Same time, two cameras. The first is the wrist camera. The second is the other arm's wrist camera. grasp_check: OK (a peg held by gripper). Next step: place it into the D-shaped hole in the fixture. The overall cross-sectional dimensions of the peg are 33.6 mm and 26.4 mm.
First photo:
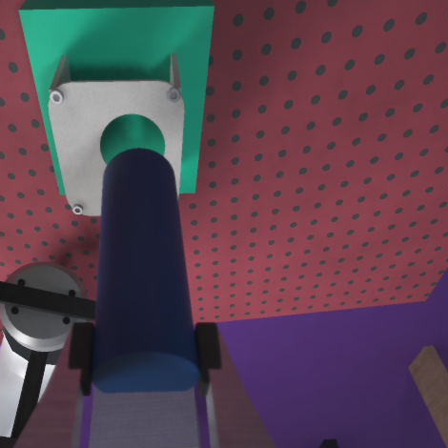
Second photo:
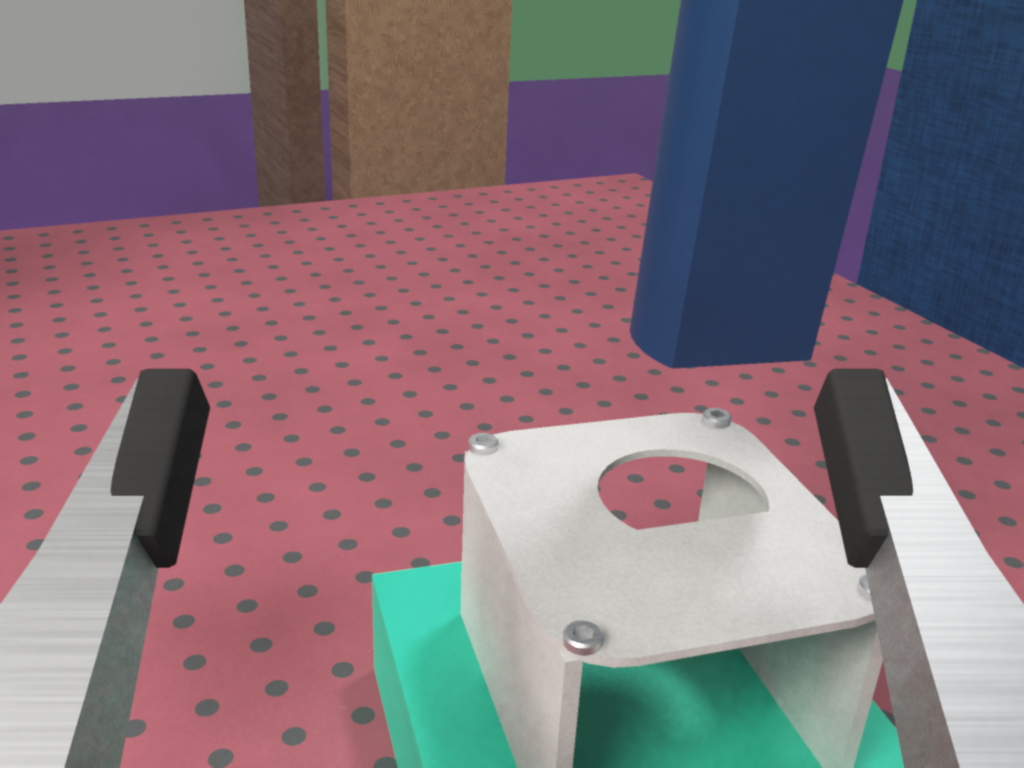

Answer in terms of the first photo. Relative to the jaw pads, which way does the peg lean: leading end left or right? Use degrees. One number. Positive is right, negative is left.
-2
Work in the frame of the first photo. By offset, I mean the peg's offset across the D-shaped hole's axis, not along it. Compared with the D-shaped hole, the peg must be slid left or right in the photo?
Left
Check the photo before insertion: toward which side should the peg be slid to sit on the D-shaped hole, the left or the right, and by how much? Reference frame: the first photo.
The left, 3.6 mm
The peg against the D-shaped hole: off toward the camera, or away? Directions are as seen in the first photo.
toward the camera
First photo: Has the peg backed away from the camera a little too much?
No
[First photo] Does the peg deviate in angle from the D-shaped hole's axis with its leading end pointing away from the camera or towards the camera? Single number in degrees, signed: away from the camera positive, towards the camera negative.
-2
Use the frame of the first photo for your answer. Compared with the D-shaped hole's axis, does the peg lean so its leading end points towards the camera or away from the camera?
towards
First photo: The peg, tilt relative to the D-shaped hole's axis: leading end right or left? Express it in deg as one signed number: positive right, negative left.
-2
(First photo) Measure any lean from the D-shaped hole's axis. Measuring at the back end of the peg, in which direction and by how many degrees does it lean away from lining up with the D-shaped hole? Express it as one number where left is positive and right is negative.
-2°
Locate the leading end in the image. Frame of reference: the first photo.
x=139, y=182
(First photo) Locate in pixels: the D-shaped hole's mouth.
x=132, y=148
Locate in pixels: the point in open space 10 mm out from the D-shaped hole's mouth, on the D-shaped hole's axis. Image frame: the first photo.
x=132, y=158
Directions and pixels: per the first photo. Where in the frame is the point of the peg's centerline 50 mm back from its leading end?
x=141, y=260
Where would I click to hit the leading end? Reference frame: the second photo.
x=719, y=340
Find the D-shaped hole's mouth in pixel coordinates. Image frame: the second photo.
x=682, y=493
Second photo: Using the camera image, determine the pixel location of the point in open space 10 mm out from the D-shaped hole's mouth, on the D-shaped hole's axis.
x=688, y=449
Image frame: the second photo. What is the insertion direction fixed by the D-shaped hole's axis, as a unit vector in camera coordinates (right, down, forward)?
[-0.04, 0.89, 0.46]
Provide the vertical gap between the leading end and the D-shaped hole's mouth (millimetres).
32.7 mm
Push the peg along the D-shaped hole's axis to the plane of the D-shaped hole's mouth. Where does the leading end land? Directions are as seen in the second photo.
x=697, y=488
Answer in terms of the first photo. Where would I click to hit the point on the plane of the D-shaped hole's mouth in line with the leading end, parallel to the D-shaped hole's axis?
x=139, y=146
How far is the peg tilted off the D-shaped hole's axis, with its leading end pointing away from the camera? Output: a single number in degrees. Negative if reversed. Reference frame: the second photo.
+1
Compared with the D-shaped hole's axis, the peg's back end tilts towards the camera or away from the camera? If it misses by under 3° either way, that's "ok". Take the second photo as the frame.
ok
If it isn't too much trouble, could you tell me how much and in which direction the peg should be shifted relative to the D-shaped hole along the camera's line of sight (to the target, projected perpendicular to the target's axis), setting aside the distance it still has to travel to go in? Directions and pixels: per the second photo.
2.6 mm toward the camera
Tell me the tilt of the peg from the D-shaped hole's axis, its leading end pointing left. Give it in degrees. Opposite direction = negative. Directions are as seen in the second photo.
+3
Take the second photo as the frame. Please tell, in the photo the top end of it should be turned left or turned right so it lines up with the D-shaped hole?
left
